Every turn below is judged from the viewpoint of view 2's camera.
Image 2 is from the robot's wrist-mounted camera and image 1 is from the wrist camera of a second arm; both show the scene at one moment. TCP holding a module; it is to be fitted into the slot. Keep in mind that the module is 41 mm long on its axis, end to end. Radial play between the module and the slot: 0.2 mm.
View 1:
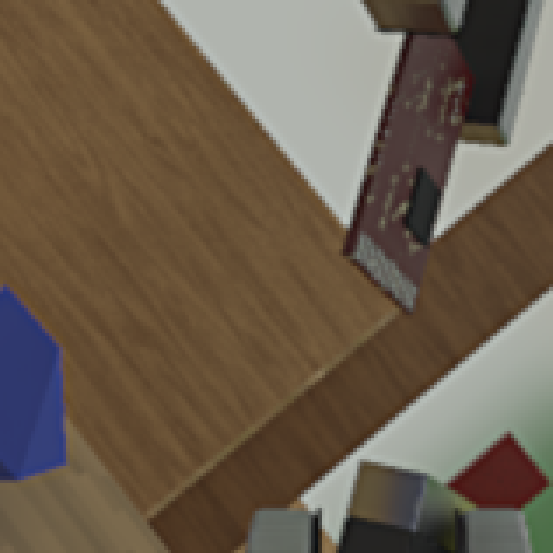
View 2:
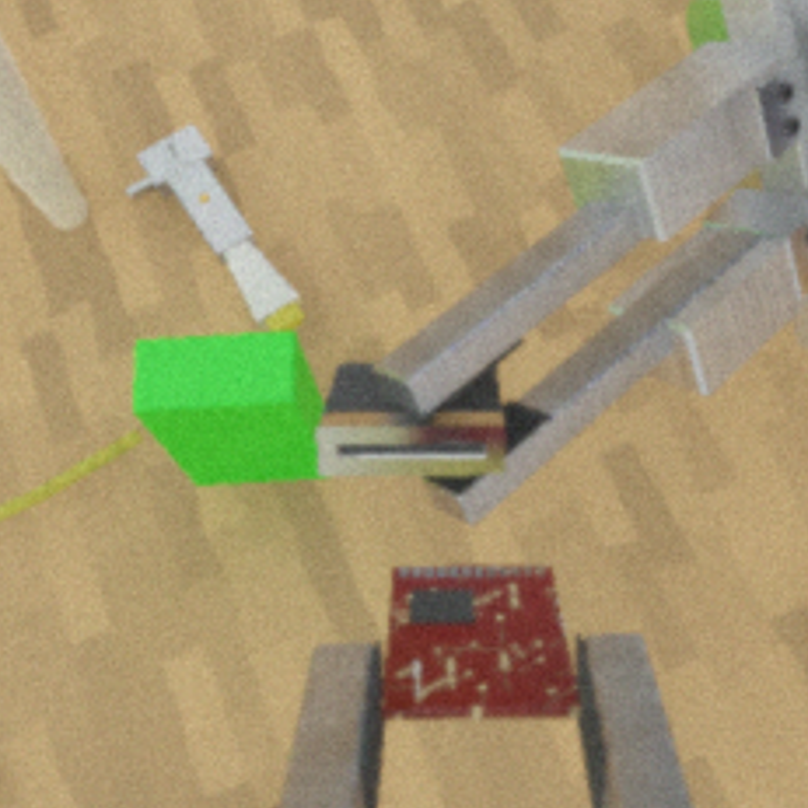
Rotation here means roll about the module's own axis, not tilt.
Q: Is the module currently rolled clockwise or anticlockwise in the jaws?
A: clockwise
